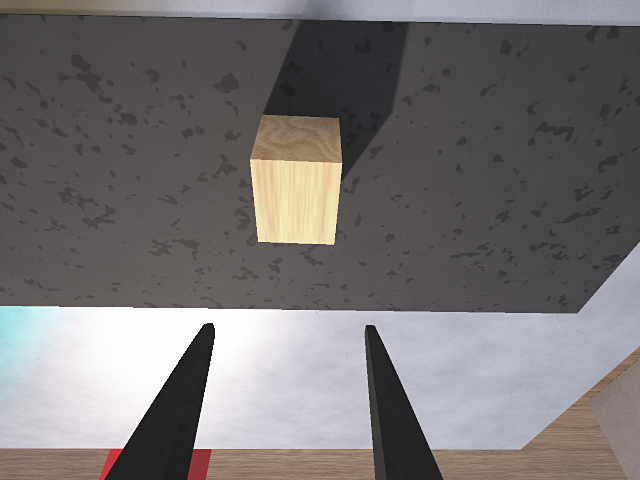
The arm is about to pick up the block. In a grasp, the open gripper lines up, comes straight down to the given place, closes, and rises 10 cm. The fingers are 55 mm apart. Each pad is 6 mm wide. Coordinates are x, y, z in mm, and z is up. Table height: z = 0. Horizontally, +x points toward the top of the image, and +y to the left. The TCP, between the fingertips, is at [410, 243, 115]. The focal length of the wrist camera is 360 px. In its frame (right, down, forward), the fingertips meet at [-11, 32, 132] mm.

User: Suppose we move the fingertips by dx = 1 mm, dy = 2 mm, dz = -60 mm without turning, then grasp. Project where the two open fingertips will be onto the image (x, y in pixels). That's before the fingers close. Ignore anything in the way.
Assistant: [236, 219] and [350, 220]

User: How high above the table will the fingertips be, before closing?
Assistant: 55 mm

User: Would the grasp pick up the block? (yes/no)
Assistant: no
